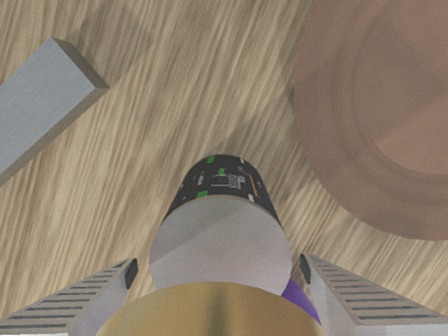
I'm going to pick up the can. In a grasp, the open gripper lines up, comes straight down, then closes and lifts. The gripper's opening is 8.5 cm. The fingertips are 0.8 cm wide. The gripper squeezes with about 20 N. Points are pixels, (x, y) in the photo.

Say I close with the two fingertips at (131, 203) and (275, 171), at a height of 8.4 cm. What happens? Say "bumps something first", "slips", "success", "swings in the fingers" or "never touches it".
slips
